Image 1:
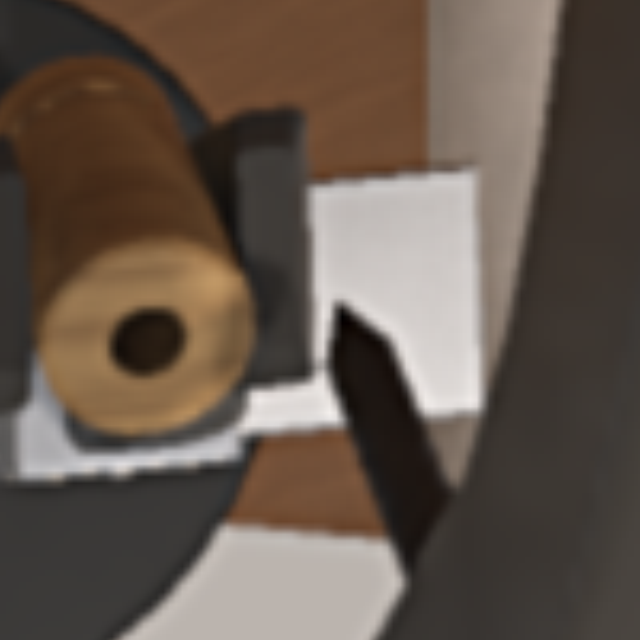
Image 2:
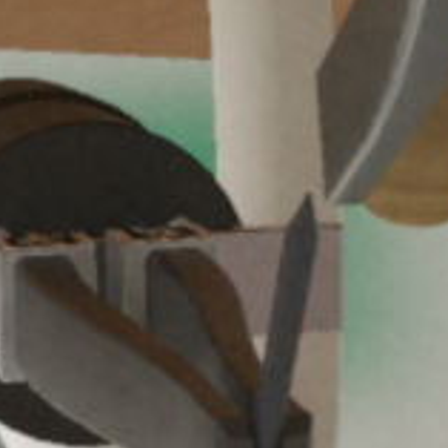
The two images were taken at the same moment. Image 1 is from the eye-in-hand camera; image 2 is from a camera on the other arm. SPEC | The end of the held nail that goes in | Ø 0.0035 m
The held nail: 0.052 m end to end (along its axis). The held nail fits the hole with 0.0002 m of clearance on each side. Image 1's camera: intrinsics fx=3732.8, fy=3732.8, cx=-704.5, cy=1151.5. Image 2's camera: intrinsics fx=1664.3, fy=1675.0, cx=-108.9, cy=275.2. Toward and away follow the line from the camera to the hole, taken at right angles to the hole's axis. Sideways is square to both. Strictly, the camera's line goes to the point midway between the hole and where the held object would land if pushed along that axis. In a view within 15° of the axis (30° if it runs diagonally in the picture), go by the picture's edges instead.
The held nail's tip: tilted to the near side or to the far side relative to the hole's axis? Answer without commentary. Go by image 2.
Far side
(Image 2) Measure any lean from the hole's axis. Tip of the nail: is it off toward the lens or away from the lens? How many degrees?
Away from the lens, 3.6°
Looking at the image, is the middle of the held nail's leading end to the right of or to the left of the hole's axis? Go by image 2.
Left
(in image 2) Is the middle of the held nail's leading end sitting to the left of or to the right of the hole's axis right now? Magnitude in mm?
Left, 9 mm
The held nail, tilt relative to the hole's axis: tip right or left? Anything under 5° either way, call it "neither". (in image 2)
neither
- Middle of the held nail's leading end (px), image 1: (338,305)
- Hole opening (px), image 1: (148,341)
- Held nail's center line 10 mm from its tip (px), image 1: (380,412)
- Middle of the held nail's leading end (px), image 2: (309,194)
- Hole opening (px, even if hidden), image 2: (408,193)
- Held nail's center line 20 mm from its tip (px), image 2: (282,345)
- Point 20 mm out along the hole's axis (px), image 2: (370,338)
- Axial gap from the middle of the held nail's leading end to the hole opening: 2 mm
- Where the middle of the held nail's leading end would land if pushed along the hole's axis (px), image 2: (311,182)
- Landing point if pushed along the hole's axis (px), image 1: (332,292)
